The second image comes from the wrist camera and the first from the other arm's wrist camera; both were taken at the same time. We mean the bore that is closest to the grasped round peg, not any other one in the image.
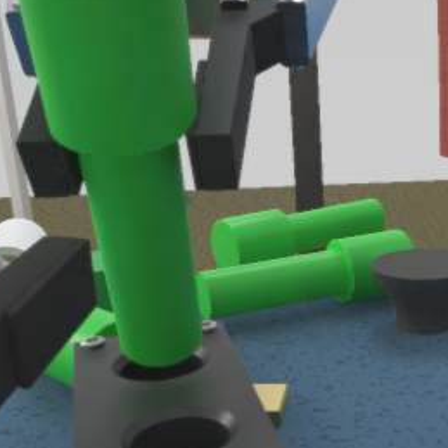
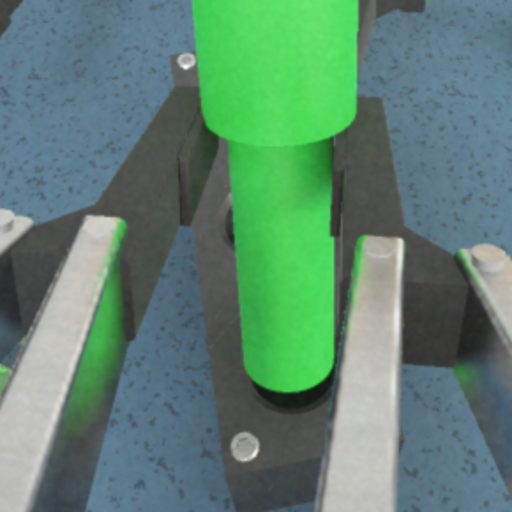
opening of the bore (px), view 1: (161, 361)
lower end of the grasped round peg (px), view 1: (161, 336)
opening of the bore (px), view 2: (291, 361)
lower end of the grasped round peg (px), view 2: (288, 356)
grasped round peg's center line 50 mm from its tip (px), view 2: (282, 185)
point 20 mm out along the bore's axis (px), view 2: (290, 329)
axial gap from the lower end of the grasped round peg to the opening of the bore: 6.6 mm
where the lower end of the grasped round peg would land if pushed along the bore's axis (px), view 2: (288, 366)
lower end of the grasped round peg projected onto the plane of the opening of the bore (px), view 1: (164, 358)

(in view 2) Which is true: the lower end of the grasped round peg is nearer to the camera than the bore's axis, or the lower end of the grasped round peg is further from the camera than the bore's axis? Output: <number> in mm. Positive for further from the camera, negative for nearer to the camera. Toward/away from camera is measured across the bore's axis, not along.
-1.3

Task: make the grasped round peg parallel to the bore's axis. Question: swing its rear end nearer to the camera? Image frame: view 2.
yes

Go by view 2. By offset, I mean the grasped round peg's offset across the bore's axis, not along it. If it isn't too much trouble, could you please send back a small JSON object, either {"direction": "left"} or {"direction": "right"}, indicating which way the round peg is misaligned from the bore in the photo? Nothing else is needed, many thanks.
{"direction": "left"}

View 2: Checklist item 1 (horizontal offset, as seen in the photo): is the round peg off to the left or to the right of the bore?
Left
